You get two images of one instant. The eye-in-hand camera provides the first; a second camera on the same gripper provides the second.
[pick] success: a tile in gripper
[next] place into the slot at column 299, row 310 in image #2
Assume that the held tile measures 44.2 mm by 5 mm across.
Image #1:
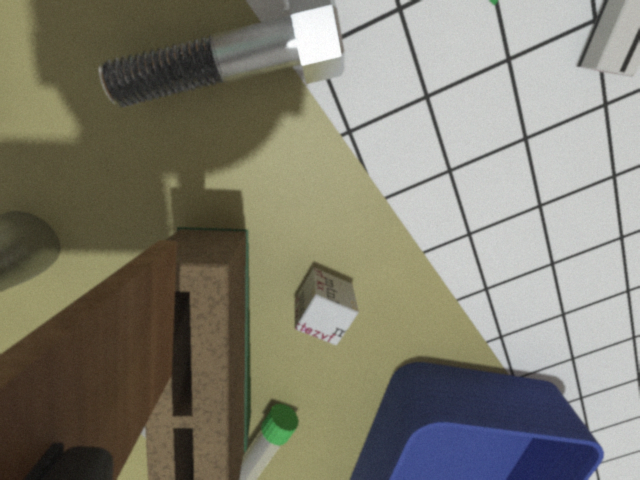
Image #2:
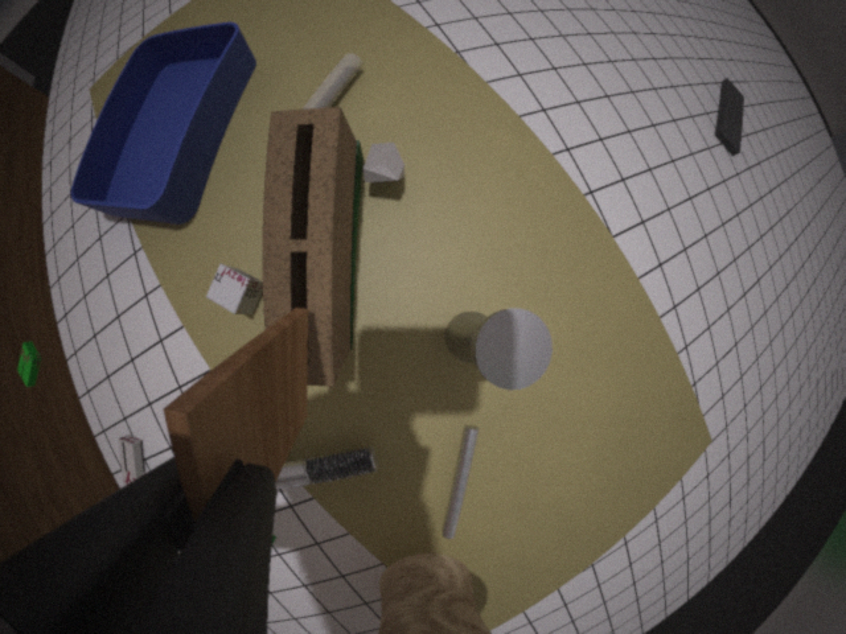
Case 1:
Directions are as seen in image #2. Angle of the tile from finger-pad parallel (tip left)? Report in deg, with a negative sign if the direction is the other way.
0
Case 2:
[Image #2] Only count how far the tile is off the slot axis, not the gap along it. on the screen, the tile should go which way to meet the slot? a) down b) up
b
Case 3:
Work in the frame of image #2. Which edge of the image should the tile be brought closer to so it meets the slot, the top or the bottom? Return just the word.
top
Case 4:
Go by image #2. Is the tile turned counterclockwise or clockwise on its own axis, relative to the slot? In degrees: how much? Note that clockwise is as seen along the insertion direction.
clockwise, 4°
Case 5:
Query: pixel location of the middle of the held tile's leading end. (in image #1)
(165, 310)
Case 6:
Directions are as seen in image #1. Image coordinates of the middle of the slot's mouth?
(181, 356)
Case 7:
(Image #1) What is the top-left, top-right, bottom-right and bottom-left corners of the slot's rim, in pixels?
(168, 290), (189, 291), (192, 416), (172, 416)
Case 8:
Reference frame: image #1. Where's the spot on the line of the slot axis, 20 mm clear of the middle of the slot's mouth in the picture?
(162, 390)
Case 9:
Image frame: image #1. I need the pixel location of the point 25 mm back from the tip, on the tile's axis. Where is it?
(136, 349)
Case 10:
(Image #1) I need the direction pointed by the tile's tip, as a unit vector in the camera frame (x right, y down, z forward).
[-0.06, -0.23, 0.97]
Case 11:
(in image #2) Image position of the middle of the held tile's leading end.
(301, 364)
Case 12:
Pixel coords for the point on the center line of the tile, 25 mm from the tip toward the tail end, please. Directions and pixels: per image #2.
(281, 391)
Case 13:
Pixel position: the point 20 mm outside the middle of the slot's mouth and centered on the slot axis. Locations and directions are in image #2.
(282, 322)
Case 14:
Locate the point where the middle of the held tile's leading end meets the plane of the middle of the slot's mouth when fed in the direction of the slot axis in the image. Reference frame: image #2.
(306, 357)
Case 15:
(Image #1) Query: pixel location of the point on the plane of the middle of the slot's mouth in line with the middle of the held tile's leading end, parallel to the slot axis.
(172, 301)
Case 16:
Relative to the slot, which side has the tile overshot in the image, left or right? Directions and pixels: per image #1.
Left
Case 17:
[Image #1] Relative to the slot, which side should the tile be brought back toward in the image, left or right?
Right
